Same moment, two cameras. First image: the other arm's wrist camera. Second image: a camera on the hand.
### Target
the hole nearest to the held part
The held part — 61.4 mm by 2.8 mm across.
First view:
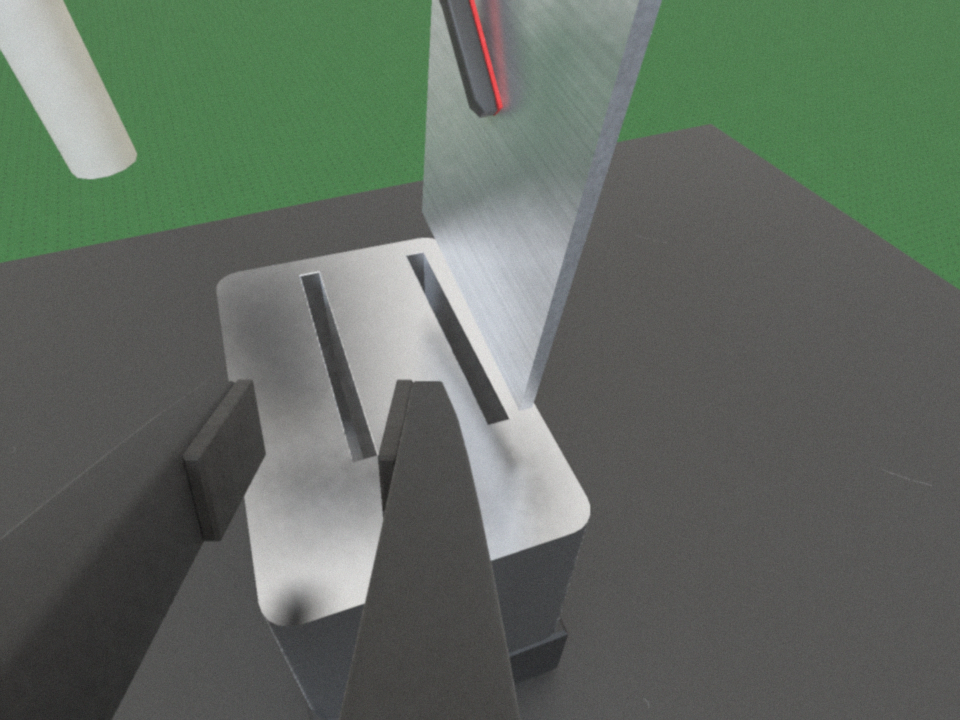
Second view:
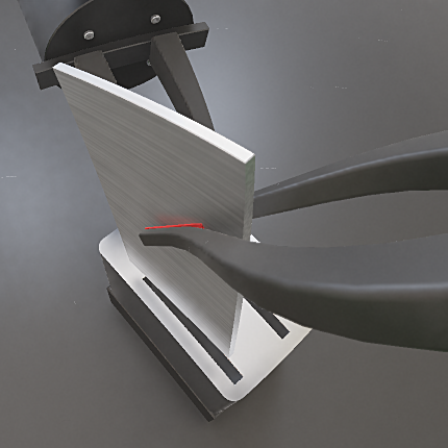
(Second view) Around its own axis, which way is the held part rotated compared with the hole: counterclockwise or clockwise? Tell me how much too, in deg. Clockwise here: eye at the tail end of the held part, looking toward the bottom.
1 deg counterclockwise
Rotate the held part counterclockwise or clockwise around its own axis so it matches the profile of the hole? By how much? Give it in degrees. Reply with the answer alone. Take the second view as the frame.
1 deg clockwise
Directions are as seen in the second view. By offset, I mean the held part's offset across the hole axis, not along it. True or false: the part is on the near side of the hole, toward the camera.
False
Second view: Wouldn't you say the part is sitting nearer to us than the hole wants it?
No
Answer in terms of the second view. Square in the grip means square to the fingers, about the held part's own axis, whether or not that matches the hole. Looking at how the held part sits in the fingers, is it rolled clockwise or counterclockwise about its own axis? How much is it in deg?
0 deg
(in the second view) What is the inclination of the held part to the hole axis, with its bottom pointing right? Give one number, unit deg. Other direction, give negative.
7
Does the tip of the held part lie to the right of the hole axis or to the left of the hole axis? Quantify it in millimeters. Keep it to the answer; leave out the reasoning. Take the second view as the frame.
7.2 mm left
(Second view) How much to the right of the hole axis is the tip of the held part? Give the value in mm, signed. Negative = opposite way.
-7.2
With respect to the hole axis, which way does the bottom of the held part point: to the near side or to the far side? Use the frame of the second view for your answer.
Near side
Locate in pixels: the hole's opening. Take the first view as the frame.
(451, 326)
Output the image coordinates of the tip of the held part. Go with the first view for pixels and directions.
(470, 299)
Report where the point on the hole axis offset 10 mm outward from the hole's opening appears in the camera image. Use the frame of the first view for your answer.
(451, 295)
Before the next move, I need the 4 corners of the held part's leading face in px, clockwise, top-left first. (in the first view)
(421, 212), (432, 210), (531, 408), (519, 411)
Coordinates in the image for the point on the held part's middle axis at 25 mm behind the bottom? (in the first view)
(483, 211)
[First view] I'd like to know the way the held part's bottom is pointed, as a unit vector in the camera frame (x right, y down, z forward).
[-0.11, 0.60, 0.79]
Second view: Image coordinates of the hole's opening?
(191, 325)
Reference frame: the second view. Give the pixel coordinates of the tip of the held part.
(178, 303)
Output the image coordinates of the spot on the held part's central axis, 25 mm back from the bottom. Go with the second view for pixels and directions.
(173, 272)
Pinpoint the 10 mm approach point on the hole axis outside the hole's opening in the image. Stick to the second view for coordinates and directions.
(193, 318)
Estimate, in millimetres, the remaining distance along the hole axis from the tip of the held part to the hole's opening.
14.4 mm
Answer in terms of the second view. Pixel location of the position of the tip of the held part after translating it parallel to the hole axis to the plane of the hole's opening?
(177, 315)
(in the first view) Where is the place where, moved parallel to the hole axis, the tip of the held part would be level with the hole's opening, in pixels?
(469, 345)
